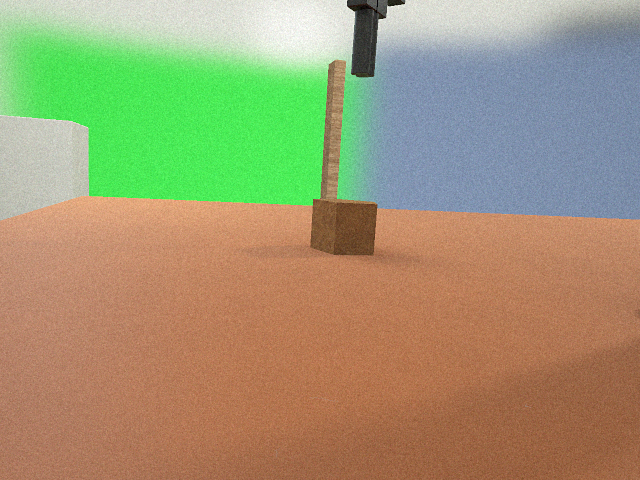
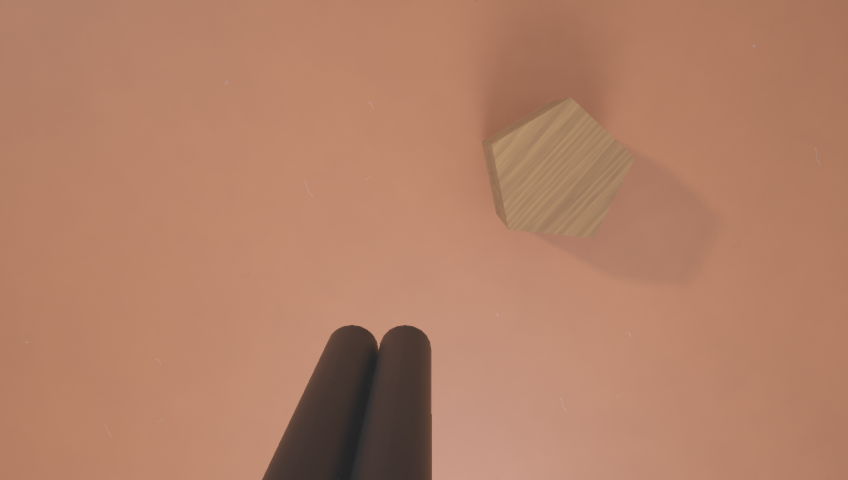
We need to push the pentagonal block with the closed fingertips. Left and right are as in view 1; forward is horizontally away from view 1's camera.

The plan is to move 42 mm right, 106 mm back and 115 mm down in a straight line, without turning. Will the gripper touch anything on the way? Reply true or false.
false
